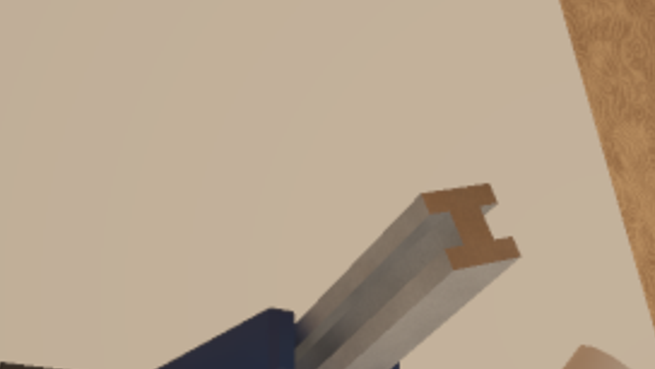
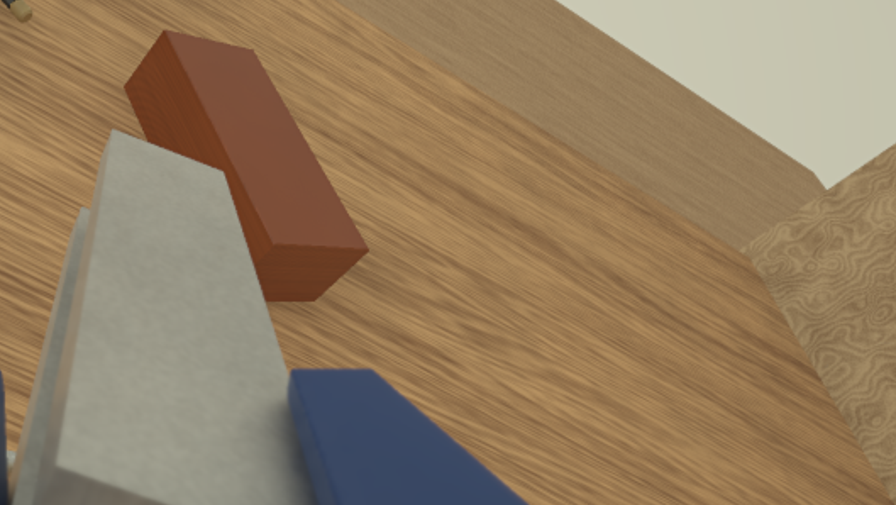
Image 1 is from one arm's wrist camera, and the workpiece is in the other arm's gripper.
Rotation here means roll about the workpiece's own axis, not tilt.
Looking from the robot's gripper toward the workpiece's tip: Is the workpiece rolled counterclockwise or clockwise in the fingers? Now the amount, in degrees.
Clockwise, 22°

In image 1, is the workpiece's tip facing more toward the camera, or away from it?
Toward

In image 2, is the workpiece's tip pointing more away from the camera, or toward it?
Away

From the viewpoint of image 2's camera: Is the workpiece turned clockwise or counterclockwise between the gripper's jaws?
Clockwise
